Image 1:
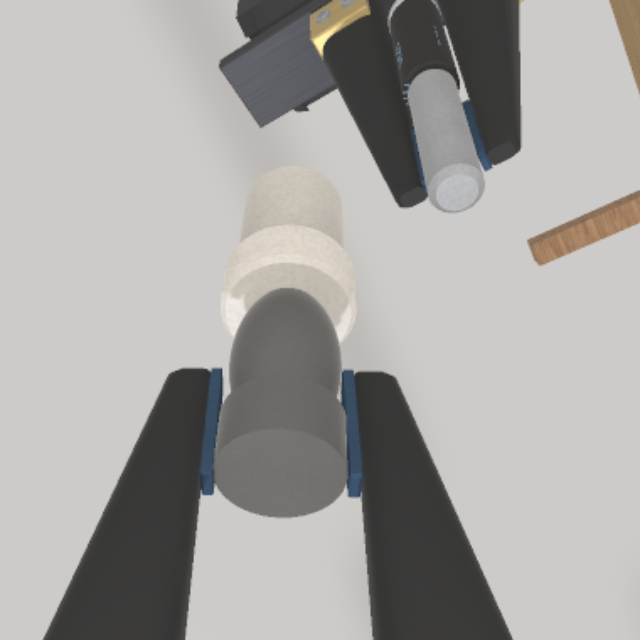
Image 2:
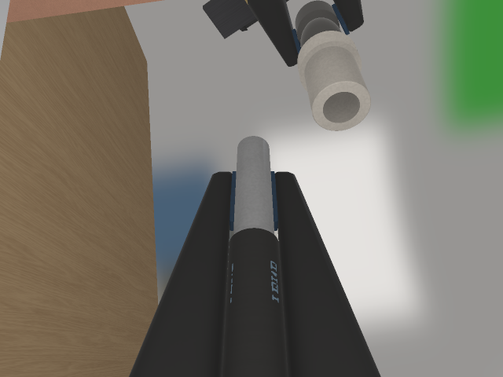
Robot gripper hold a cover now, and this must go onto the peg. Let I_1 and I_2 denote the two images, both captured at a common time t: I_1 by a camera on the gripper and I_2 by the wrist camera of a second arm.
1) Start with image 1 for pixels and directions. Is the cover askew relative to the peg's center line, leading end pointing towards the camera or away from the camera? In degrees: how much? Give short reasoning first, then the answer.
Leading end at (293, 209)
50 mm back along its center line: (284, 385)
If it were straight, that would be at (293, 398)
The difference has a component of 13.3 px towards the camera
At about 4.7 px/mm, that's 13.3 / 4.7 = 2.8 mm
Its tail end leans asin(2.8 / 50) = 3° that way, so its leading end points away from the camera
Answer: away, 3°
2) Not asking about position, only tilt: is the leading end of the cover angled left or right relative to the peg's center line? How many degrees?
right, 1°
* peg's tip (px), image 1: (457, 193)
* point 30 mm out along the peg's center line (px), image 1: (482, 293)
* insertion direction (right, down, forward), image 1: [0.02, -0.73, 0.68]
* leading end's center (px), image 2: (341, 107)
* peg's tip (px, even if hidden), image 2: (253, 146)
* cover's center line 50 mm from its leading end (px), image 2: (320, 39)
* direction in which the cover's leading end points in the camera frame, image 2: [0.00, 0.71, -0.70]
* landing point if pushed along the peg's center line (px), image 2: (342, 110)
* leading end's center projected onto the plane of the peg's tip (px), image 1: (293, 205)
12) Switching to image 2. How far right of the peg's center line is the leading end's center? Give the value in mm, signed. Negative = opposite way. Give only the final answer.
+30.3
